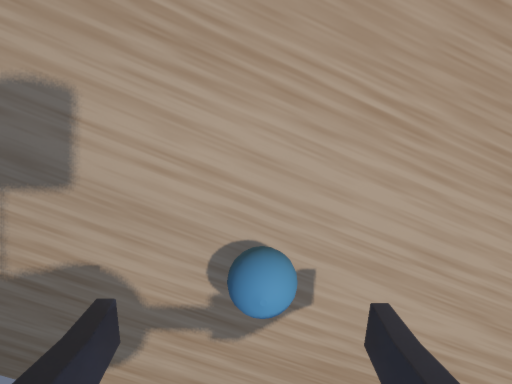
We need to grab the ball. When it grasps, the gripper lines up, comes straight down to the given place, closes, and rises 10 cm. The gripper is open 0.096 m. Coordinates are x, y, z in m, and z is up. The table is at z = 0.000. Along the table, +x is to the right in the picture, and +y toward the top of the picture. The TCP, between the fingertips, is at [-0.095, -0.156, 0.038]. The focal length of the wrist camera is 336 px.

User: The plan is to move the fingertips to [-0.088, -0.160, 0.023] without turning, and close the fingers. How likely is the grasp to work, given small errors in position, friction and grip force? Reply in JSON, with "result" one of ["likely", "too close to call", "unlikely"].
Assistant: {"result": "too close to call"}

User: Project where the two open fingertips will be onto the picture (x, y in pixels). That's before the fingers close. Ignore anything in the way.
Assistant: [149, 307] and [371, 310]
